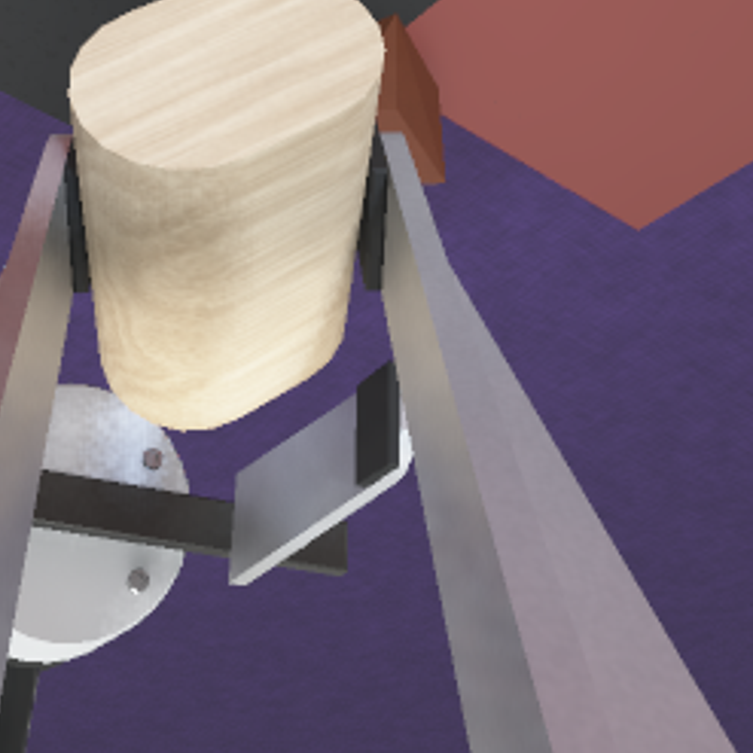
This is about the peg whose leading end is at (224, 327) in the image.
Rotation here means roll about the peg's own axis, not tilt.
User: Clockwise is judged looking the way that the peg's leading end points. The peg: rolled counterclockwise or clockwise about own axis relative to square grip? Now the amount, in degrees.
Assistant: 31.7° counterclockwise

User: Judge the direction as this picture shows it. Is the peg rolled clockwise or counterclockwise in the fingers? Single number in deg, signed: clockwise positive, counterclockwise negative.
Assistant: -31.7

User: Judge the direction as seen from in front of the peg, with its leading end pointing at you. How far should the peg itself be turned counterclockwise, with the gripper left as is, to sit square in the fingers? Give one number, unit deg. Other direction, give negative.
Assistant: 31.7

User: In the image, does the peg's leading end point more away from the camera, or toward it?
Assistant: away
